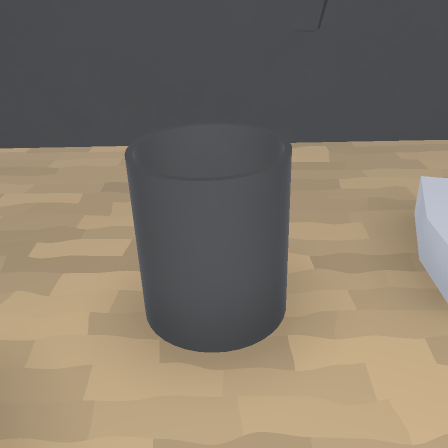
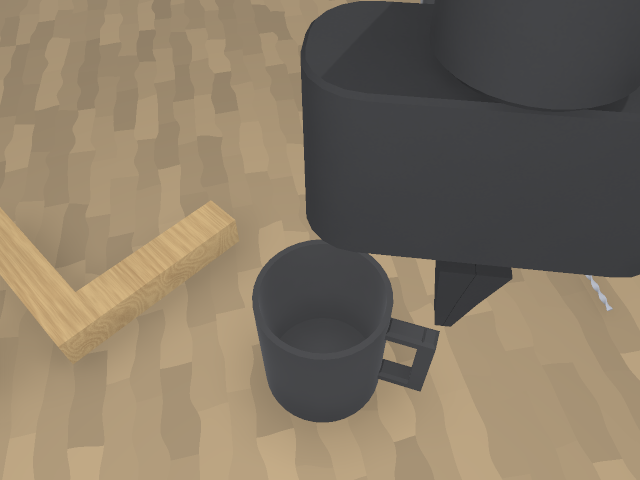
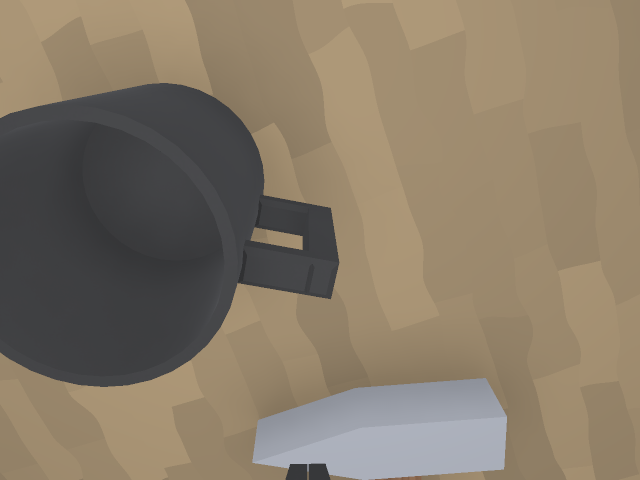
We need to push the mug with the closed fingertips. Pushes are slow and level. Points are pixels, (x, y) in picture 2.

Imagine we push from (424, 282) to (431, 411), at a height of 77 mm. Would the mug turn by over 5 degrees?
Yes.
